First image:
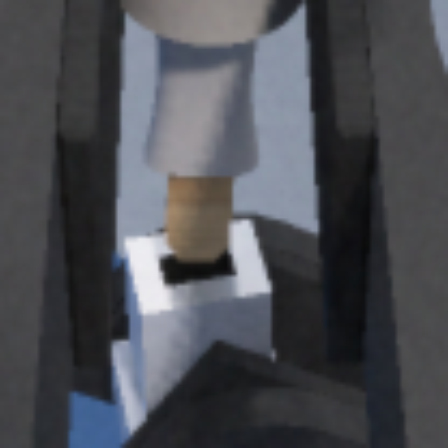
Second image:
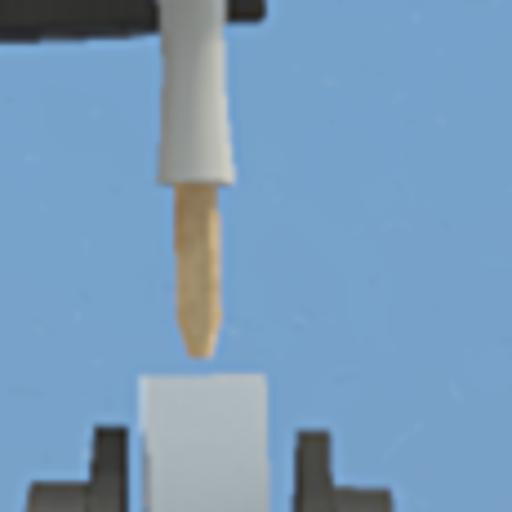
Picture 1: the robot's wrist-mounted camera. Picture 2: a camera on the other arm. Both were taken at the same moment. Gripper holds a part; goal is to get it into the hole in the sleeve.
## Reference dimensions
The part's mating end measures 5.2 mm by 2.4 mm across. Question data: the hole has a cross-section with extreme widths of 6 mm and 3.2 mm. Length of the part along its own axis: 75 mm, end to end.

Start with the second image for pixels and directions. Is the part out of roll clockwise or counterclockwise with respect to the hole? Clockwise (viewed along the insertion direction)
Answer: clockwise
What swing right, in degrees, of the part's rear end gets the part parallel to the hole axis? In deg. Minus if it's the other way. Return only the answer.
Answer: 0
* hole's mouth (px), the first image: (197, 265)
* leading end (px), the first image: (196, 255)
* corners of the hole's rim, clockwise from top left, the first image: (158, 257), (228, 245), (236, 274), (165, 286)
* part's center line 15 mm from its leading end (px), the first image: (202, 126)
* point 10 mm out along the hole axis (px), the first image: (195, 182)
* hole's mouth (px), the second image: (200, 375)
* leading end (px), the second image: (200, 357)
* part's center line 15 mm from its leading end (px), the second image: (195, 138)
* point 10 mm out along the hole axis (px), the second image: (196, 230)
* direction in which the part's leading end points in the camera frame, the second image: [0.02, 1.00, 0.07]
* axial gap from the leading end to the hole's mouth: 1 mm
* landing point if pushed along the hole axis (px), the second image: (200, 375)
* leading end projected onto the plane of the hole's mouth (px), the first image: (197, 265)
